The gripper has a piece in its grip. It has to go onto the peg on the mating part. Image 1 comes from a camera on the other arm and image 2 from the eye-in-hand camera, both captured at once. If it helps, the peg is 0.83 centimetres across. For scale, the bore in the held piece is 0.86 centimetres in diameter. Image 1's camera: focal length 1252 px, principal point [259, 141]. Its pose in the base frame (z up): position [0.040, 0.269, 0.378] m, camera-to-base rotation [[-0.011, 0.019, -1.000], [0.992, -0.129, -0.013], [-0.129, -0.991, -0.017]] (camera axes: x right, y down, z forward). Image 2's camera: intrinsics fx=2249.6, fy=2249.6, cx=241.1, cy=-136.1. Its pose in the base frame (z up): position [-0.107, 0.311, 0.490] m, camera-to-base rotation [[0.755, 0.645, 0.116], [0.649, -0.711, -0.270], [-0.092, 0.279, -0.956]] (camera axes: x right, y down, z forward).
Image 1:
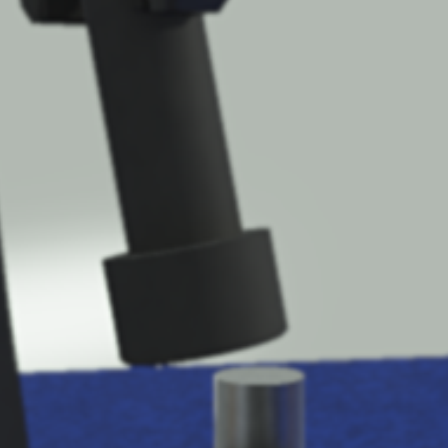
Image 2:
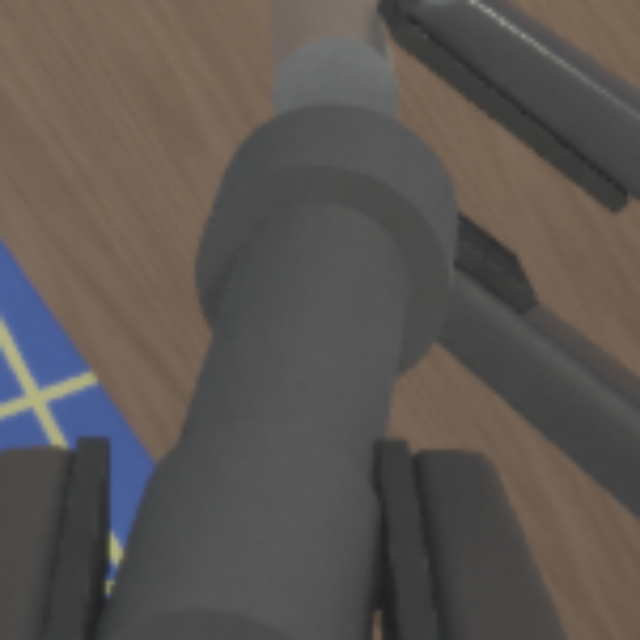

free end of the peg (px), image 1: [259, 375]
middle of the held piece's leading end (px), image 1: [204, 346]
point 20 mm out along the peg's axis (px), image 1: [260, 160]
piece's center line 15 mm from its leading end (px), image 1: [174, 181]
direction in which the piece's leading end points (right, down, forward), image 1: [0.18, 0.98, -0.01]
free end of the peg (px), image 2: [335, 98]
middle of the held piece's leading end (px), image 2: [338, 212]
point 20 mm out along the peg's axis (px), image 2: [349, 201]
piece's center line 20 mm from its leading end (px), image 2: [299, 372]
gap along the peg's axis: 3 mm
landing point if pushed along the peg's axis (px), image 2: [336, 194]
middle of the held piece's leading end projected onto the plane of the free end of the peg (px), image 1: [204, 385]
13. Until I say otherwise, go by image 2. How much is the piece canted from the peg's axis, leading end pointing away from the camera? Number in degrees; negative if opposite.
-5.8
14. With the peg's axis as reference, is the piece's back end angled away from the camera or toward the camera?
away
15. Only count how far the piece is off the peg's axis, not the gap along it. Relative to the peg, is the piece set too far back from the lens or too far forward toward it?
Too far back from the lens, 6 mm.
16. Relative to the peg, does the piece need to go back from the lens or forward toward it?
Forward toward the lens, 6 mm.
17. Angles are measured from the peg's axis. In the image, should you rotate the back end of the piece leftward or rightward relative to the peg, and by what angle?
Rightward, 9.0°
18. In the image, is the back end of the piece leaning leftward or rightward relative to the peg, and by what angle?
Leftward, 9.0°
